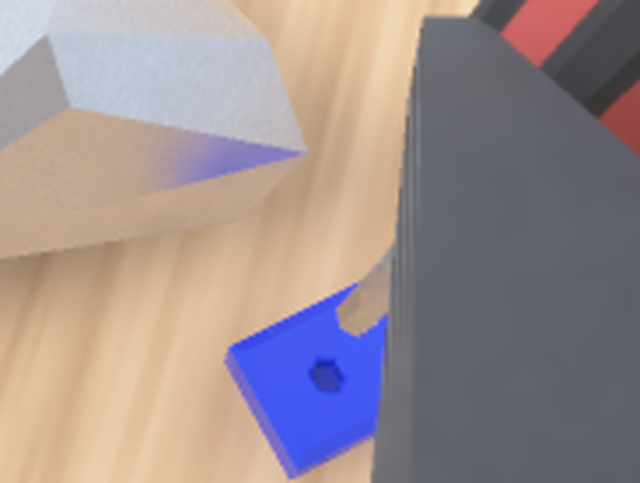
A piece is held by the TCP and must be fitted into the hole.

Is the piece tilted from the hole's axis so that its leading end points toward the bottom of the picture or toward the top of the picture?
Down
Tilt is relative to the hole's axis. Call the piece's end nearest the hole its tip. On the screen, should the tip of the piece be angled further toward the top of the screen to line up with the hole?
Yes
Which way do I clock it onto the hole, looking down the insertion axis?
Counterclockwise
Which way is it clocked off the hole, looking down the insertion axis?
Clockwise
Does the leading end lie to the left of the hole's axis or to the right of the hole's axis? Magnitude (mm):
2.1 mm left
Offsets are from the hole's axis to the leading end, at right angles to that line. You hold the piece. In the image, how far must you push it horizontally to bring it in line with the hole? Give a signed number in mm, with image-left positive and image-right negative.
-2.1 mm
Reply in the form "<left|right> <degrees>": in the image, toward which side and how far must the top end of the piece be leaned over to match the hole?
left 8.3
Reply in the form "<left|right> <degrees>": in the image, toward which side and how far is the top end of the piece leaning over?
right 8.3
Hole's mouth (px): [327, 374]
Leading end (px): [353, 318]
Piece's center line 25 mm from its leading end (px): [416, 254]
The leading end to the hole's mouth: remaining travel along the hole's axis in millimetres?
Hard to tell from nearly end-on: about 32 to 56 mm. A look from the side would help.
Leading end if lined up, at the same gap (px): [369, 310]
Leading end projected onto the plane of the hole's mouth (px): [314, 381]
